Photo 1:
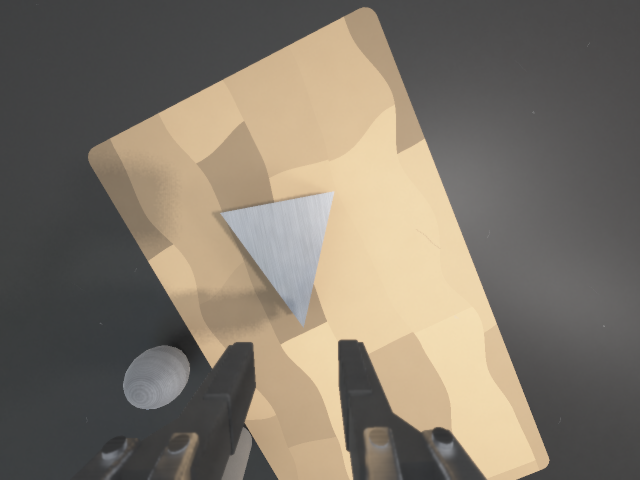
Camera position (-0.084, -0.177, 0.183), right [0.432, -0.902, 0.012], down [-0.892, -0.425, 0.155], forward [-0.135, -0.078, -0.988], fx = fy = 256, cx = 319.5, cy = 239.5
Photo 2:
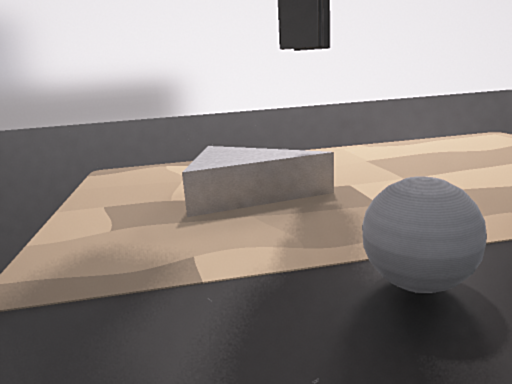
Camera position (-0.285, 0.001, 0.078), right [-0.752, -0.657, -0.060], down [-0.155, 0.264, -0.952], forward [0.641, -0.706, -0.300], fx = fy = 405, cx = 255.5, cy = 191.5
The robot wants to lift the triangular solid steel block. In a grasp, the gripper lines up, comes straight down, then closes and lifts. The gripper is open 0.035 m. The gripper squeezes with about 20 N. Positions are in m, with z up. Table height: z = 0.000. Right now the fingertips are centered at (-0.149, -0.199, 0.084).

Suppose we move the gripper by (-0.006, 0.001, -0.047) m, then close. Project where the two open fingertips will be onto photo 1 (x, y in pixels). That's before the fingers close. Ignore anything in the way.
(268, 322) and (326, 321)

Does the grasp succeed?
No
